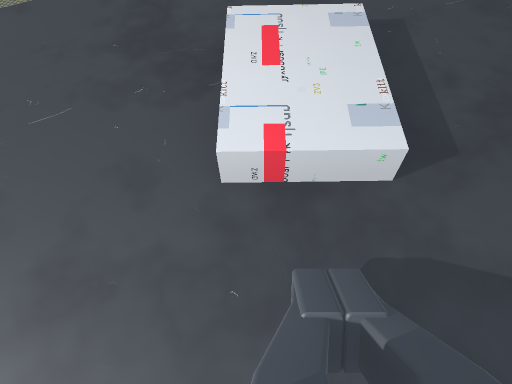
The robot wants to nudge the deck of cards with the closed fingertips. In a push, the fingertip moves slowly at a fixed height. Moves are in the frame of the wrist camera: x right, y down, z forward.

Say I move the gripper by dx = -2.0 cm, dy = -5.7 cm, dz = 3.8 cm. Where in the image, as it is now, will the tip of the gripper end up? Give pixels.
[256, 125]

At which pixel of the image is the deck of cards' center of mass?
[299, 82]

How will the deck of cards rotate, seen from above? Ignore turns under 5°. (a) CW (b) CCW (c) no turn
a

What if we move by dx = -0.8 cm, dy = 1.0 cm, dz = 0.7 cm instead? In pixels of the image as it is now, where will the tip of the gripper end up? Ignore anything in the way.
[295, 318]

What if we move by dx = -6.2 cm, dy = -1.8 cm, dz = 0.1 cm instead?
[117, 231]

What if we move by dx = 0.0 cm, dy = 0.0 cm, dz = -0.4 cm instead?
[328, 297]
